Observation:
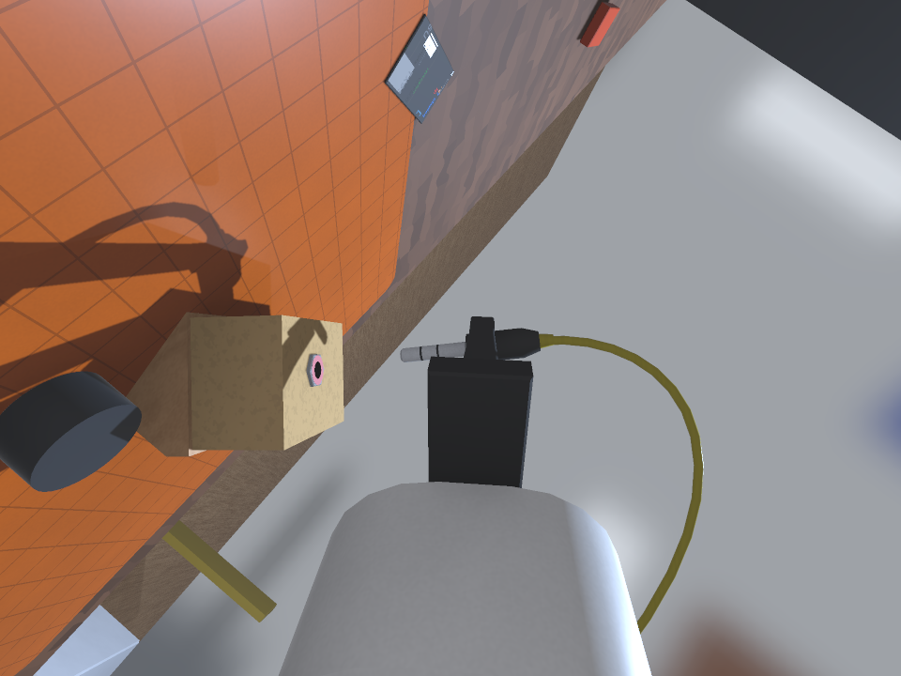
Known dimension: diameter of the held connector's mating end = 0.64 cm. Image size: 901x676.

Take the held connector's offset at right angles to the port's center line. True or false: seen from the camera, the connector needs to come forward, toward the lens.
True

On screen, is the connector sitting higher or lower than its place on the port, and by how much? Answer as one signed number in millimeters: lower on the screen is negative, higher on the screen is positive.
+5.4 mm

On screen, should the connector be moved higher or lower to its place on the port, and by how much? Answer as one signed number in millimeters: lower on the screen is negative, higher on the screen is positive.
-5.4 mm

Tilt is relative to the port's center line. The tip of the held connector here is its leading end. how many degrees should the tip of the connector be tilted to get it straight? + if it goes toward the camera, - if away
+3°

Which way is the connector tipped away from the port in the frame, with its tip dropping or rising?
dropping

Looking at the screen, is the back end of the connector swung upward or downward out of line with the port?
upward
